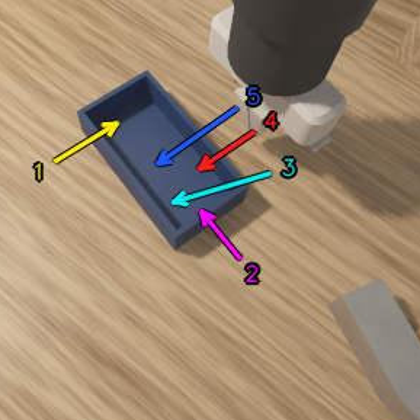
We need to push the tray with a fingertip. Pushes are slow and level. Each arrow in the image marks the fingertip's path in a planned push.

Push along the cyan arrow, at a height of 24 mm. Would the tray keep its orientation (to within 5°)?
No
